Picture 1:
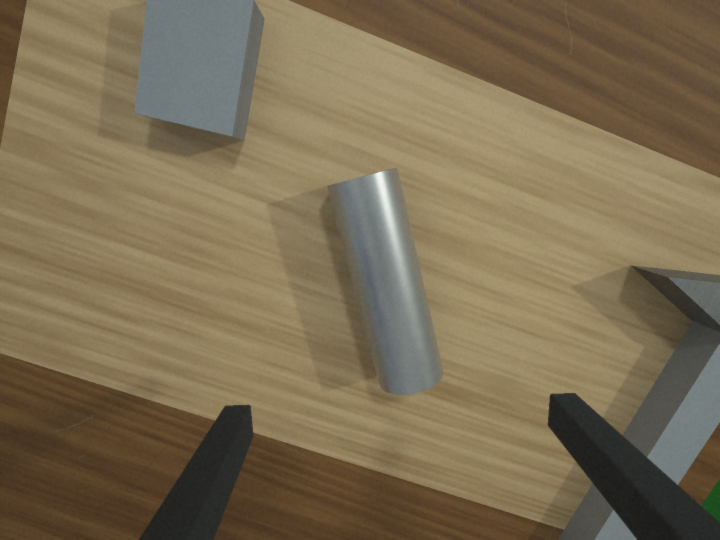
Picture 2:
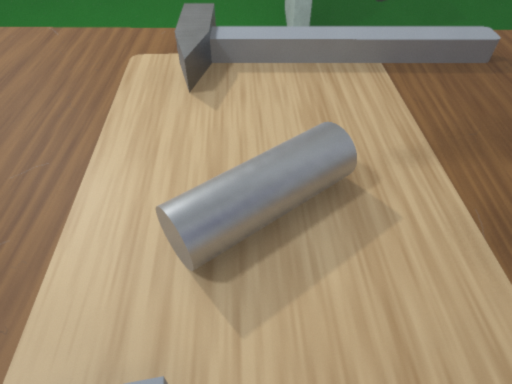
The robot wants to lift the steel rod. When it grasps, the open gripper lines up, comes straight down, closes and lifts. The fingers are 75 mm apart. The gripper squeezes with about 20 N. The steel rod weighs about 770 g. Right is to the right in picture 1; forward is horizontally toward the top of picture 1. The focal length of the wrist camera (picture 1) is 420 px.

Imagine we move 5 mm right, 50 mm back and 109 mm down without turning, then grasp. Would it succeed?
No

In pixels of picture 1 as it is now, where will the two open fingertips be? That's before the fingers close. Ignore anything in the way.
(314, 388) and (455, 383)
